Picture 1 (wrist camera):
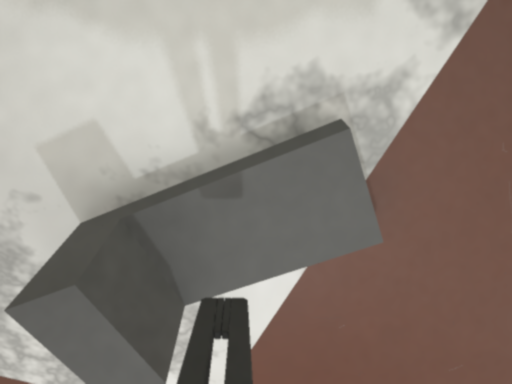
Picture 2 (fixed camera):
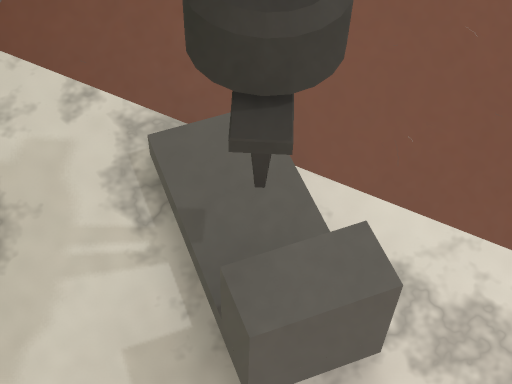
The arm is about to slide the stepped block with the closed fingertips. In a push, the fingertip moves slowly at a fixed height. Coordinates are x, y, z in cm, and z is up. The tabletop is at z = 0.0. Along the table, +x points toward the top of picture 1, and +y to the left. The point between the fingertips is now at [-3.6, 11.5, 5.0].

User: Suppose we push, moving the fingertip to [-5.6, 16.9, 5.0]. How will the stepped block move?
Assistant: It slides along with almost no turn.

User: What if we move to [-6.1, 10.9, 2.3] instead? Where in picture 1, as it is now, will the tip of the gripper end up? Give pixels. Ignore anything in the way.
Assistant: [244, 296]

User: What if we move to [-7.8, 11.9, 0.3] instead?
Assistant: [228, 292]

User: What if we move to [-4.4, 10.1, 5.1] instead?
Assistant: [263, 318]

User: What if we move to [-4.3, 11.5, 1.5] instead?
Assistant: [231, 256]
